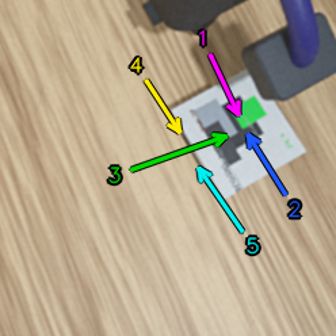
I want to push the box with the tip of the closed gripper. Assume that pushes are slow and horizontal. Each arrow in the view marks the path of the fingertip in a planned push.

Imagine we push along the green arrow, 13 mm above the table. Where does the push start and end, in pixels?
From (132, 169) to (225, 136)

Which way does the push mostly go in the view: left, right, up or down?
right

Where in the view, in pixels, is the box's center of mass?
(235, 133)

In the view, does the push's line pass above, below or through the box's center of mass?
Through it

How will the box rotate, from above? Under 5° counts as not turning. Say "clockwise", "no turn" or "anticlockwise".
no turn
